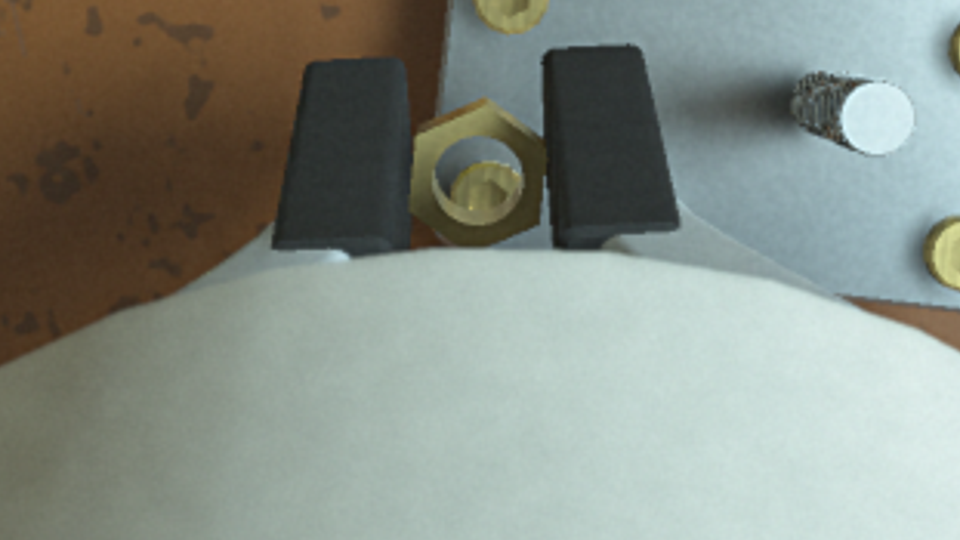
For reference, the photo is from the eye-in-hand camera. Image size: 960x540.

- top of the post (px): (877, 118)
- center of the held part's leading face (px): (477, 168)
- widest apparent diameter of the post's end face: 78 px
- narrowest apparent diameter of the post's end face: 76 px
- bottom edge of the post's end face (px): (877, 156)
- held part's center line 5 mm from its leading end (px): (478, 180)
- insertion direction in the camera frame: [0.03, -0.05, 1.00]
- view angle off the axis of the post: 14 deg
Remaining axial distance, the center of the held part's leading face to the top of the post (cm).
Unclear from nearly end-on: probably 0.00 to 0.90 cm. A look from the side would settle it.
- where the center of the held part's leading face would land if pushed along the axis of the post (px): (477, 167)
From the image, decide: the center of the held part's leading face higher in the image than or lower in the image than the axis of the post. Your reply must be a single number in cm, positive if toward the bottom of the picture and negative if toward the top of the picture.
0.38
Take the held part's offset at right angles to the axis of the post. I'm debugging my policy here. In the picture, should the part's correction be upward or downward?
Upward
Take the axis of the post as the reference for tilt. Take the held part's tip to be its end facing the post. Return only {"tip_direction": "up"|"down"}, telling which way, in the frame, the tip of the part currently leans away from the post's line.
{"tip_direction": "up"}
